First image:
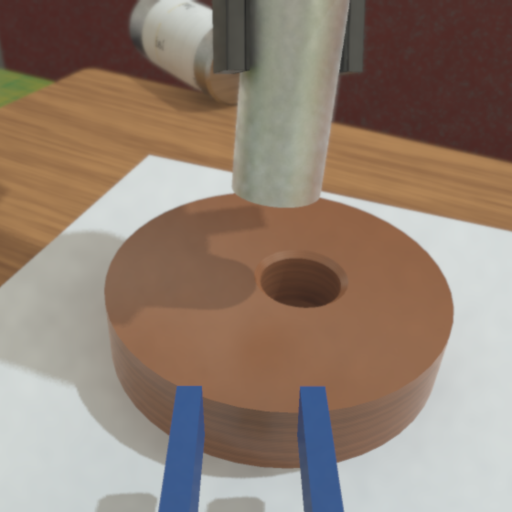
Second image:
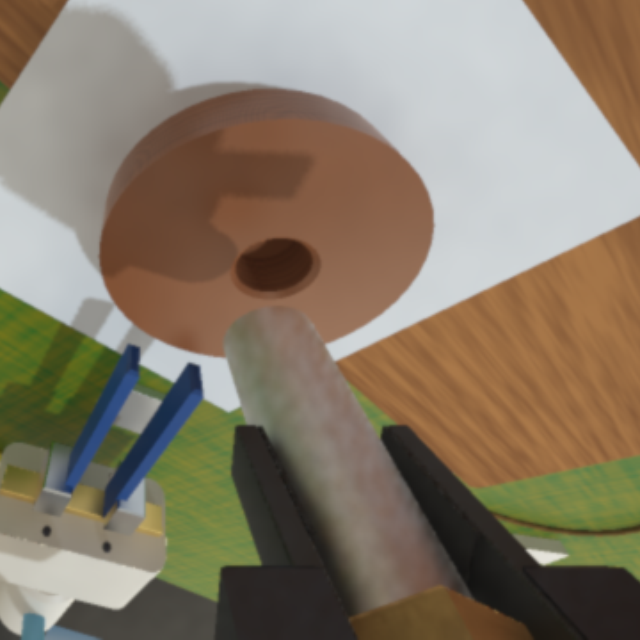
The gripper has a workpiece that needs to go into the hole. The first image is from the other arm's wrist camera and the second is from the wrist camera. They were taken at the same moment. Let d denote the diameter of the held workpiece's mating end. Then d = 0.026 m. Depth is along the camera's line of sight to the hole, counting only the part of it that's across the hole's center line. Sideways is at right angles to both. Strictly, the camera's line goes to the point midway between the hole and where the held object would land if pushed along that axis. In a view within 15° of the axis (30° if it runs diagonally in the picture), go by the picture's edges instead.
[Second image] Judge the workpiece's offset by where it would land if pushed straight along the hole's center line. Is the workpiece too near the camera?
Yes
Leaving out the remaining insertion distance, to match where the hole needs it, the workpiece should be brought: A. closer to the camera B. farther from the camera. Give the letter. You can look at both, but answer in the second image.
B
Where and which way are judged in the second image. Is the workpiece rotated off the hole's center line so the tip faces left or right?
left
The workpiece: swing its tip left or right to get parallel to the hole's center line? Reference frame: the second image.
right
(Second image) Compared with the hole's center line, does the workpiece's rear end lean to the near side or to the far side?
near side
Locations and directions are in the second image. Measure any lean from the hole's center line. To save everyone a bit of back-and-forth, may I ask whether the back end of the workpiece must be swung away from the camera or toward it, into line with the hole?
Away
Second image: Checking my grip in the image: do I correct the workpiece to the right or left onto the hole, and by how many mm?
Right, 8.1 mm
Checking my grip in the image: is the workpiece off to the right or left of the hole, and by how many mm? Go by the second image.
Left, 8.1 mm
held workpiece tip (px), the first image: (275,189)
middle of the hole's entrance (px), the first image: (301,277)
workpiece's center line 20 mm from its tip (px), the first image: (283,122)
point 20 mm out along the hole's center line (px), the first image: (307,225)
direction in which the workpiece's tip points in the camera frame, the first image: [-0.08, 0.87, 0.48]
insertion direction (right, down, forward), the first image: [-0.03, 0.80, 0.60]
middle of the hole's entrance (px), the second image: (274,270)
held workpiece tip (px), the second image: (268,339)
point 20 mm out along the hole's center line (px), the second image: (289,314)
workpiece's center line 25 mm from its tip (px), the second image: (302,419)
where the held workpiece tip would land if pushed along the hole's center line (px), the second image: (247,262)
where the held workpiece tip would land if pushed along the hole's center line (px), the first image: (269,276)
